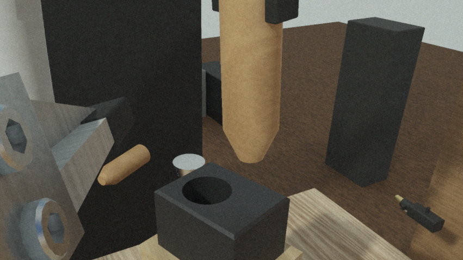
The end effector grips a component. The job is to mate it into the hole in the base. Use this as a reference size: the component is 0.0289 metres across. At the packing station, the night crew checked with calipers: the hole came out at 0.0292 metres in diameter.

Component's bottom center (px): (250, 157)
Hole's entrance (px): (207, 189)
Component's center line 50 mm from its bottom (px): (250, 64)
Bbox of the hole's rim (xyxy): [182, 176, 232, 204]
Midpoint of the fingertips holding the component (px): (252, 13)
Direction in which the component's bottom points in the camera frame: [0.05, 0.89, 0.46]
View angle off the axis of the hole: 56 deg
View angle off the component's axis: 63 deg
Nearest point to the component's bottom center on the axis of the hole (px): (206, 151)
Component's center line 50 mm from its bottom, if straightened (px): (256, 65)
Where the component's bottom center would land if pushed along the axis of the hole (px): (248, 196)
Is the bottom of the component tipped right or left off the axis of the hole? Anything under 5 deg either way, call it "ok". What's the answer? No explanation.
ok
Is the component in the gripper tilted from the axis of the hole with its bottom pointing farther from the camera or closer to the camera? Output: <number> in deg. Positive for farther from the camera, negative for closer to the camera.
-2
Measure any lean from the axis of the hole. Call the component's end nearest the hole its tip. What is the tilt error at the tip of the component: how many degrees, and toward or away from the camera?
2° toward the camera
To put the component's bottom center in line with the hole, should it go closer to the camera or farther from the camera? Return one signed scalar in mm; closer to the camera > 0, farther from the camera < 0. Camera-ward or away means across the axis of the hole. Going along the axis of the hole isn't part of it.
-5.3
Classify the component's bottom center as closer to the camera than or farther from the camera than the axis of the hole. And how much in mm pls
Closer, 5.3 mm
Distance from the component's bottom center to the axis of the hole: 24.3 mm
